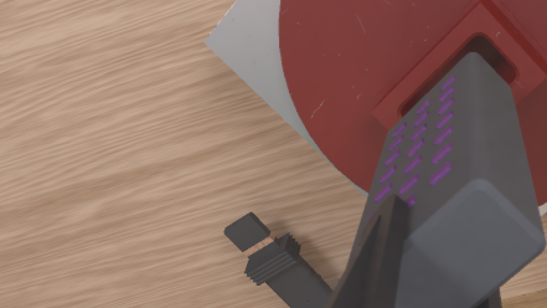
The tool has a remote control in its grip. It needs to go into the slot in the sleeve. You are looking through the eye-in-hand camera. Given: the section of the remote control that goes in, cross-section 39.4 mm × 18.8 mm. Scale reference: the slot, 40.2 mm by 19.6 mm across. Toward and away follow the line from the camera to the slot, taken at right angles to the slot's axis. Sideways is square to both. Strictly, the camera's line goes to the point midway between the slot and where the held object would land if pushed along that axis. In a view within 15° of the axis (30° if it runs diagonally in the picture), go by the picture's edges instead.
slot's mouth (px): (456, 94)
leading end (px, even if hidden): (448, 113)
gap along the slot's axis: 24.1 mm
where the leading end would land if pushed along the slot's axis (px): (456, 94)
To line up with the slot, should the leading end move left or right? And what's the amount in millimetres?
0.0 mm
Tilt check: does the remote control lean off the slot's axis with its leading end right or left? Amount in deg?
6° left
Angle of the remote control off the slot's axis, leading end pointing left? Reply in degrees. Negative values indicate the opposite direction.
6
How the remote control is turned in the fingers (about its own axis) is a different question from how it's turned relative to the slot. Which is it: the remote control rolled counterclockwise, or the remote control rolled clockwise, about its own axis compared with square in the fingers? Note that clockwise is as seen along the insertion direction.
clockwise
